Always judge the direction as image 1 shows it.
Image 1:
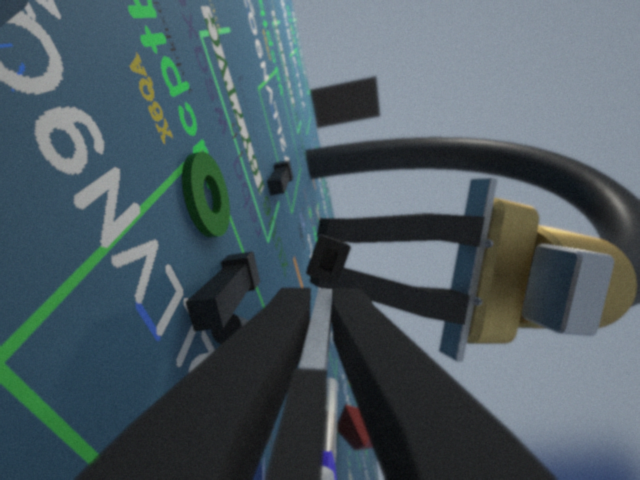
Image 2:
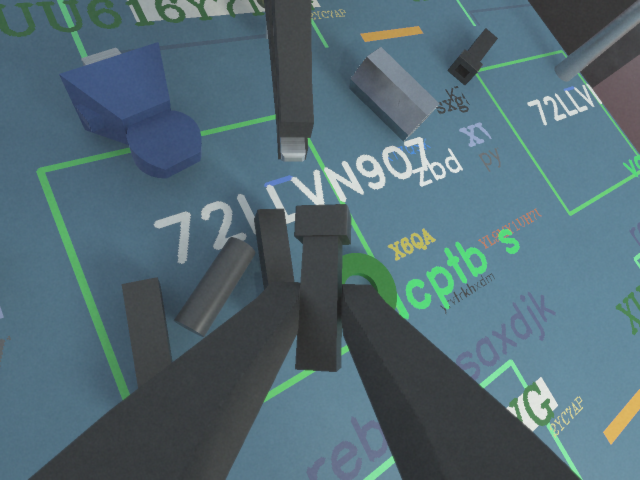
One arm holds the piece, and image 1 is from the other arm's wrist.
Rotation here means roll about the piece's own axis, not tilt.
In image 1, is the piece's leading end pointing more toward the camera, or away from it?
Toward
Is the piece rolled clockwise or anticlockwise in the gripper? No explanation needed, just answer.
Clockwise
